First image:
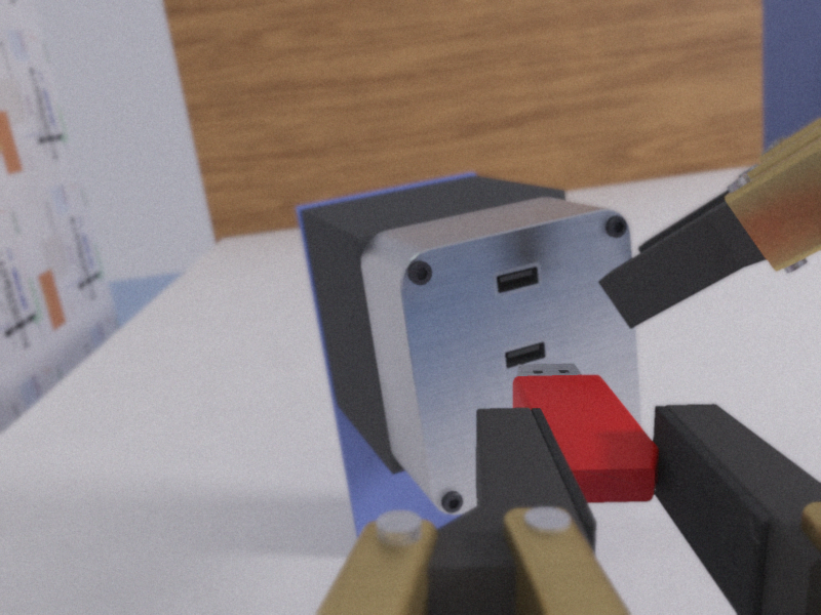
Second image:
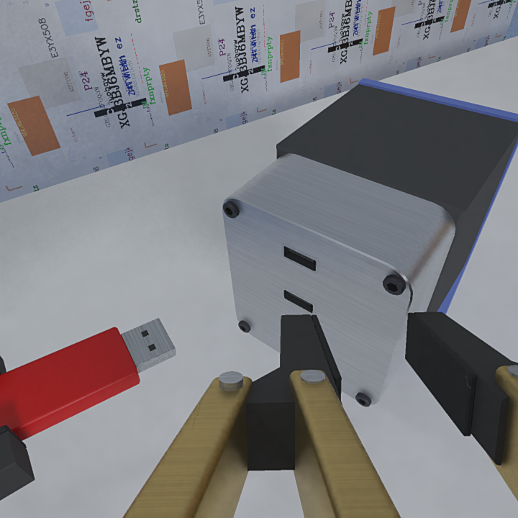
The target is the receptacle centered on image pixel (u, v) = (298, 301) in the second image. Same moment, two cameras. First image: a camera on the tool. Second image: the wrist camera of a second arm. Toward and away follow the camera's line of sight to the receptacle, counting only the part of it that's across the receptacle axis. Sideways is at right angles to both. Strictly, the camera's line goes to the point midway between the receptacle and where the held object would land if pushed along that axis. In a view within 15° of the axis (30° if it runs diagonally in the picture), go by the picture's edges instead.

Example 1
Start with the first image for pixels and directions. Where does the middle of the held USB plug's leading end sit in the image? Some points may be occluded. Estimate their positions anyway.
(545, 373)
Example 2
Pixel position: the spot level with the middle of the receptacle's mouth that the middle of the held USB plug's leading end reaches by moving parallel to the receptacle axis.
(459, 323)
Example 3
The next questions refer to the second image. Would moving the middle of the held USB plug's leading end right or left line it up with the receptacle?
Right
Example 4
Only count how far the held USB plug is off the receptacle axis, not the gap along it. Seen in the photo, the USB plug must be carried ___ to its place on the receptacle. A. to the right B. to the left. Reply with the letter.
A
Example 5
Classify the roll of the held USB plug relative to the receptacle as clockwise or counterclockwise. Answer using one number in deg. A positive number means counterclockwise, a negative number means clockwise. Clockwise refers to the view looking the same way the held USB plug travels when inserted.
-8
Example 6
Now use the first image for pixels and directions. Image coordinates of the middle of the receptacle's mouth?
(525, 355)
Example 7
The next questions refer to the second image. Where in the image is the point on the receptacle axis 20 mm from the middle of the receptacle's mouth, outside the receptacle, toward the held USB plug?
(264, 339)
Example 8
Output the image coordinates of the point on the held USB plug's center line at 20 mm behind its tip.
(100, 366)
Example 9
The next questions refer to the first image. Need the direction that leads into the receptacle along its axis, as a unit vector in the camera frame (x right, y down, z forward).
[-0.36, -0.23, 0.90]
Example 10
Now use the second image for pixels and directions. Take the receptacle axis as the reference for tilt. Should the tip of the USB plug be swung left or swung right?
It should be swung left.
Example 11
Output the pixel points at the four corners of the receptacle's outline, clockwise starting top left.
(284, 289), (313, 304), (312, 313), (284, 297)
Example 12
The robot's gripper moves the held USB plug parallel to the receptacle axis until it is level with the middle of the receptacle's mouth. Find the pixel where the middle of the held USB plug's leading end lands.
(256, 253)
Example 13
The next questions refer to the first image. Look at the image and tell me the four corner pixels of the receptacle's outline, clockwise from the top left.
(504, 352), (544, 341), (545, 357), (506, 369)
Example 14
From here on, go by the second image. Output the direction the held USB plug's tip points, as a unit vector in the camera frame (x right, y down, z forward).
[0.85, -0.35, 0.40]
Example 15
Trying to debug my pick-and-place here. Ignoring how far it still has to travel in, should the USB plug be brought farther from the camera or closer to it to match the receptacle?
Farther
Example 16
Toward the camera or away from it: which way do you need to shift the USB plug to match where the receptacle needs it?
Away
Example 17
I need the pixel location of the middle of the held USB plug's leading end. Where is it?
(167, 336)
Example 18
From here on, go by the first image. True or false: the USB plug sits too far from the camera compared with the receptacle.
False
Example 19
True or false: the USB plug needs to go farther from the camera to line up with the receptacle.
True
